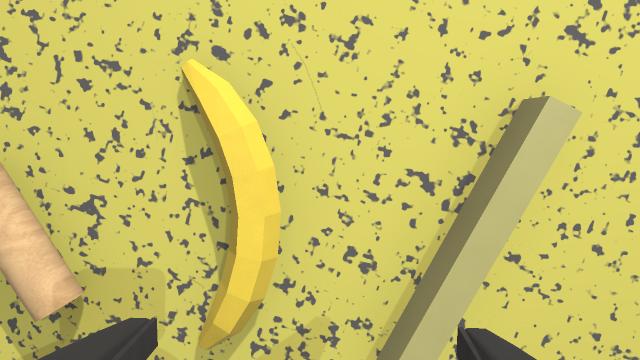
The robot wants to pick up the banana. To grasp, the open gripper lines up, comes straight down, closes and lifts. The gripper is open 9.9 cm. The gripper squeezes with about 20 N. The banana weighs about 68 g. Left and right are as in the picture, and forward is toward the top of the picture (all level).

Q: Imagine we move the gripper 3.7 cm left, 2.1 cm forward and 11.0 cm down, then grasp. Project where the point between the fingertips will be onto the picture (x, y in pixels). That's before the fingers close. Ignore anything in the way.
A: (256, 208)

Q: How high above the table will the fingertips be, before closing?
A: 0.5 cm

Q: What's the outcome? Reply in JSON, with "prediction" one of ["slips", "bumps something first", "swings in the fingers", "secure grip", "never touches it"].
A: {"prediction": "secure grip"}
